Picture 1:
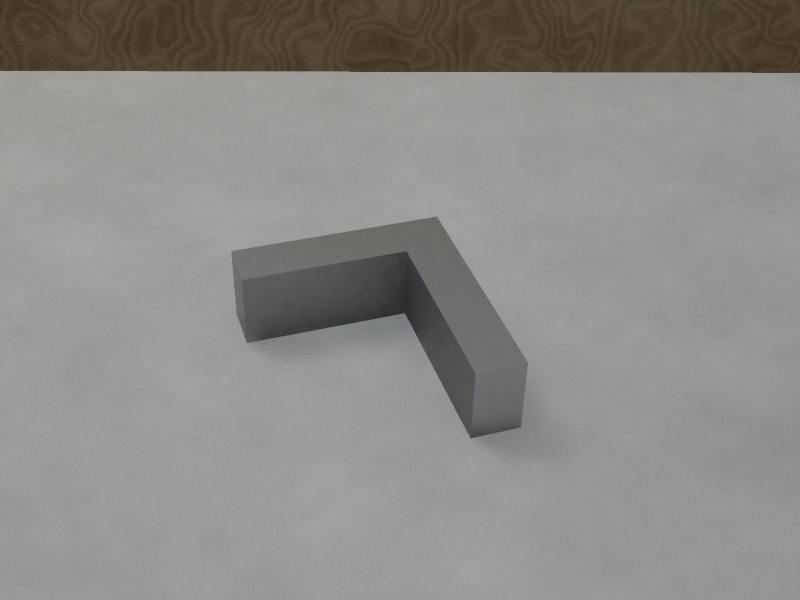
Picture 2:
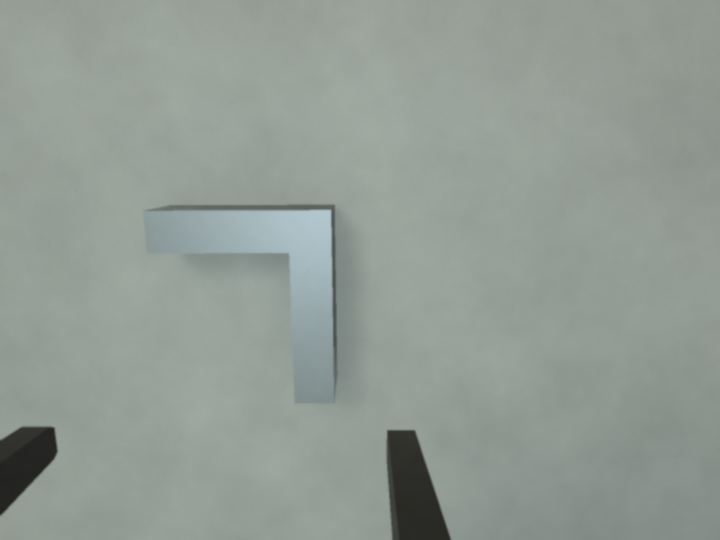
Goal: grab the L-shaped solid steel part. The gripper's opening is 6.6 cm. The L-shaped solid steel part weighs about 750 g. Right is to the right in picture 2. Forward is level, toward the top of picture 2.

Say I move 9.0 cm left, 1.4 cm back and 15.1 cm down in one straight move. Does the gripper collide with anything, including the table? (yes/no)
no
